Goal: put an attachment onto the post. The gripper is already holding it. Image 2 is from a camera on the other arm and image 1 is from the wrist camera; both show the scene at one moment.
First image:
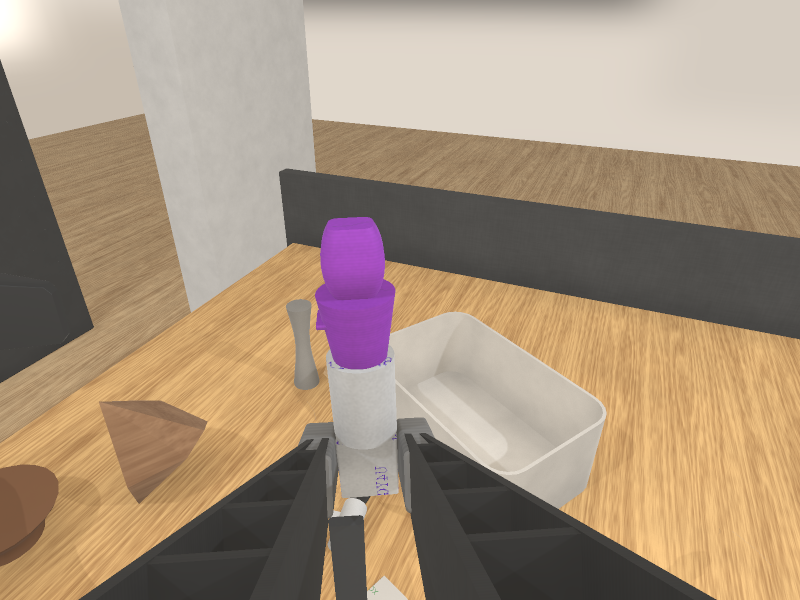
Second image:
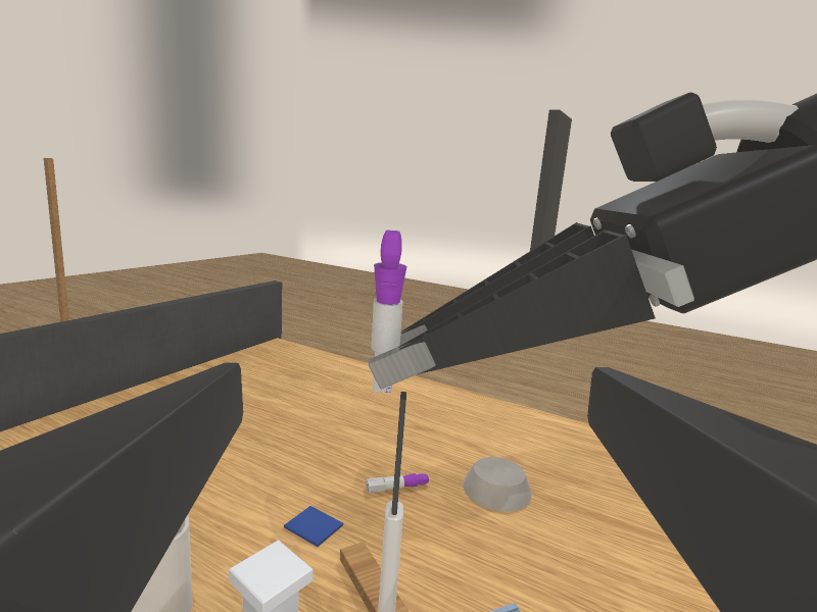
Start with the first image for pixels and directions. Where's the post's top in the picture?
[346, 520]
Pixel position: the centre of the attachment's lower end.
[369, 483]
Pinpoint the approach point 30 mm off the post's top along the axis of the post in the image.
[339, 423]
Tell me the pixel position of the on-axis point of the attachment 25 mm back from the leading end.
[364, 405]
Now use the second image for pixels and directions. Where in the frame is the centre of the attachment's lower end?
[383, 385]
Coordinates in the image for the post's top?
[403, 395]
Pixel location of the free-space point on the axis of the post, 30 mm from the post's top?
[408, 328]
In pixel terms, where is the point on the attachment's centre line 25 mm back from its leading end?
[386, 331]
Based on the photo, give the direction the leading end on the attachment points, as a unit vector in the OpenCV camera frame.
[-0.07, 0.96, 0.27]
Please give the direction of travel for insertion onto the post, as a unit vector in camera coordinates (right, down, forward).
[-0.07, 0.97, 0.25]
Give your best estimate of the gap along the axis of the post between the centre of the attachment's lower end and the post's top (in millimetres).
1.2
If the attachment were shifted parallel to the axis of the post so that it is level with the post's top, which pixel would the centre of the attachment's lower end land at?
[382, 388]
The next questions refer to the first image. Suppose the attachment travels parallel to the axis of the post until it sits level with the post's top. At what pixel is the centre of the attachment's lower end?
[370, 486]
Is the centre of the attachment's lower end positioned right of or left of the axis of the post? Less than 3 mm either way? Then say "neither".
right
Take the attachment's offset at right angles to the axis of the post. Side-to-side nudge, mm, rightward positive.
-6.0 mm
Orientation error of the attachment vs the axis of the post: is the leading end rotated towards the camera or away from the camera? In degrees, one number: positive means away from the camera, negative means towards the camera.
0
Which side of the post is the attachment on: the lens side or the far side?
the far side
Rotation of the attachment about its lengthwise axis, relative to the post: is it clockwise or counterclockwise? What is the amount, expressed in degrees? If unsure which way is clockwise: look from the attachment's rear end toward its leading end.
0°
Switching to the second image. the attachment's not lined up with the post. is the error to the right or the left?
to the left
